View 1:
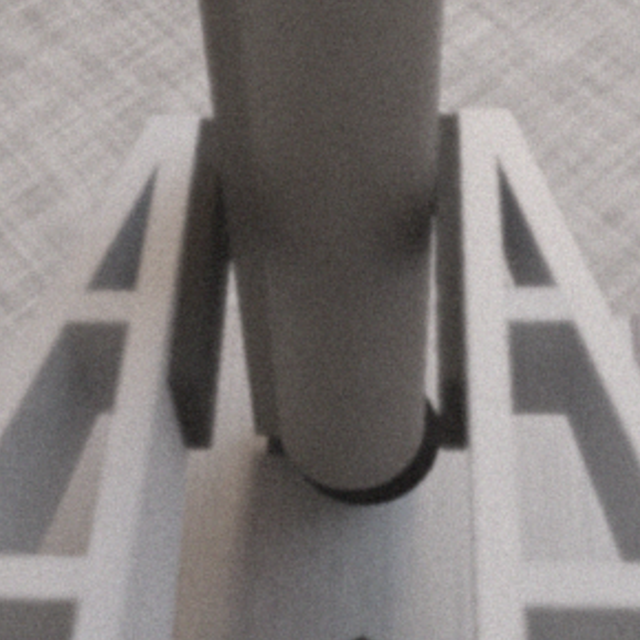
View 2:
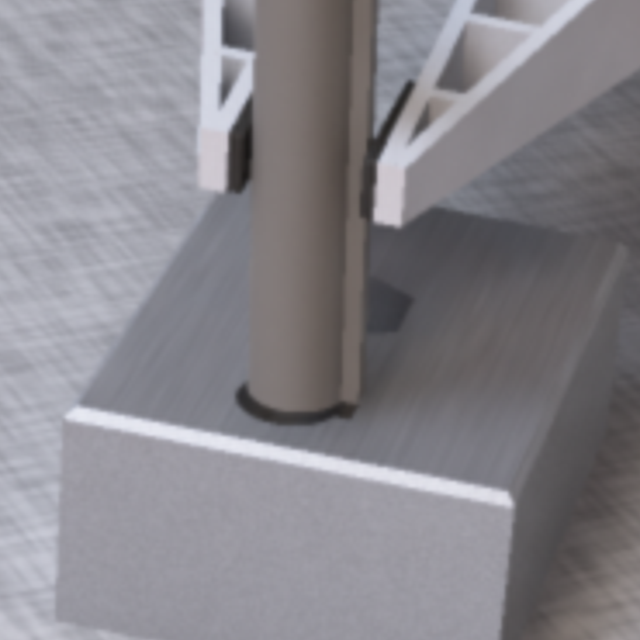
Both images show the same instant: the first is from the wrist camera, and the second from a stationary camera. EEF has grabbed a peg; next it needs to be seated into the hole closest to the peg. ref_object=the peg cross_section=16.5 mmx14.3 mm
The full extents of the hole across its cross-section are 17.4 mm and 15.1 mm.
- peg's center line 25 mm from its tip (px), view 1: (347, 282)
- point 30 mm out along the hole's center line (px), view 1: (346, 266)

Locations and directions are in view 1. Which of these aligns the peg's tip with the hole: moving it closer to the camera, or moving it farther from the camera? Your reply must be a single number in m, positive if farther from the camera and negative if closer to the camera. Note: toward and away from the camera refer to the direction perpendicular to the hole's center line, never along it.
-0.0004
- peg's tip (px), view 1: (351, 421)
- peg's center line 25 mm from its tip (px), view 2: (301, 232)
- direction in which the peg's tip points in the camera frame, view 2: [-0.11, 0.85, 0.51]
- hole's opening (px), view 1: (365, 434)
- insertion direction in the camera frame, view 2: [-0.15, 0.84, 0.52]
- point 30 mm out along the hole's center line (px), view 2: (302, 215)
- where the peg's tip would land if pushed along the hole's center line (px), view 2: (296, 401)
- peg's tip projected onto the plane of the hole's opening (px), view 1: (352, 432)

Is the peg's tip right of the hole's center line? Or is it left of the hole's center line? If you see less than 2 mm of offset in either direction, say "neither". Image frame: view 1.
neither

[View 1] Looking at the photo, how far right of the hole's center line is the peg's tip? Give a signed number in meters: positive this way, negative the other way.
-0.0012
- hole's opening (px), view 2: (288, 399)

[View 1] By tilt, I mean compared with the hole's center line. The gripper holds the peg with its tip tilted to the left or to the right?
The tip is tilted to the left.

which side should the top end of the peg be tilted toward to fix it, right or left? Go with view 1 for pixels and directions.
left
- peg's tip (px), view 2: (297, 387)

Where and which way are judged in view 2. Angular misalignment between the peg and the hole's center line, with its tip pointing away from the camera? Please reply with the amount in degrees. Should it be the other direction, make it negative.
-1

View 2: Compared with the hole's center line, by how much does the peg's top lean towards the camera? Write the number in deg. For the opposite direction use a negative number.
-1
